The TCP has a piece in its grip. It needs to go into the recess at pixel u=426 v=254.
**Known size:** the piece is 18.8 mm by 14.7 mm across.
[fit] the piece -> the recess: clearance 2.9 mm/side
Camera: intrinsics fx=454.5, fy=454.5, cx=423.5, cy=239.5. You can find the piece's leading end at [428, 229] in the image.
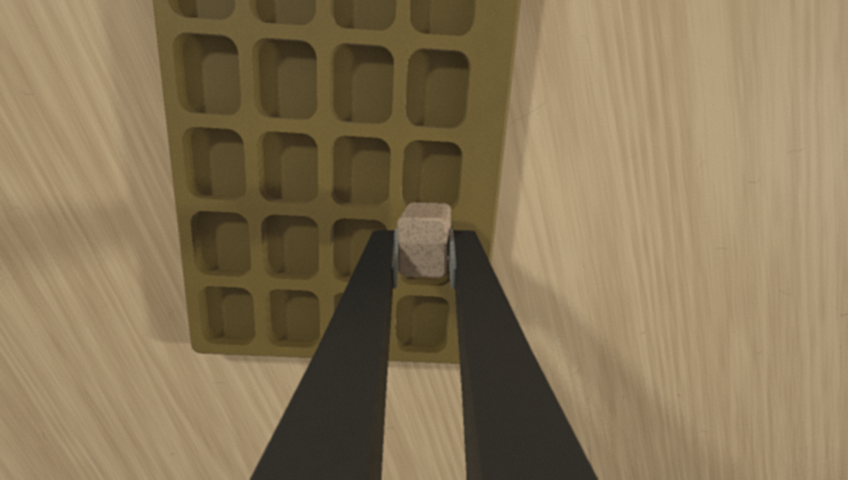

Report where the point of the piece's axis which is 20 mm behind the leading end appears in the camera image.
[421, 248]

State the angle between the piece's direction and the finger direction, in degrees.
21 degrees

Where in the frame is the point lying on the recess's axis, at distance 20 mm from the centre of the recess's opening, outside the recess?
[428, 275]

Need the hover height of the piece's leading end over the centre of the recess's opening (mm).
8.3 mm

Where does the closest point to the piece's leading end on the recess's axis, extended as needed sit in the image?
[427, 262]

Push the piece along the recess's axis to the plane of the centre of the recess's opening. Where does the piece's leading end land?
[428, 222]

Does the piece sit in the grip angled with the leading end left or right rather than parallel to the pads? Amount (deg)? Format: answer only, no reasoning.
right, 7 degrees

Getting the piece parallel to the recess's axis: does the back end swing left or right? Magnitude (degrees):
right, 8 degrees

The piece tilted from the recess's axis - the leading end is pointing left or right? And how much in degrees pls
right, 8 degrees

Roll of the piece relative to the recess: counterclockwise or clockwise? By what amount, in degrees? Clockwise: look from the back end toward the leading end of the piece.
counterclockwise, 4 degrees

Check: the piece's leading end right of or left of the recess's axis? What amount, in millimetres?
right, 1.6 mm

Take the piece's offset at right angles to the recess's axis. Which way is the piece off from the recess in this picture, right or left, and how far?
Right, 1.6 mm

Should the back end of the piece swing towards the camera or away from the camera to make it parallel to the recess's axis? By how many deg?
away, 1 degree

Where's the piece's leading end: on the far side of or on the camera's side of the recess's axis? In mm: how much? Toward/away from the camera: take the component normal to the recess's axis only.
camera's side, 12.0 mm

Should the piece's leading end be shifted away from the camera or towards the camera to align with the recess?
away
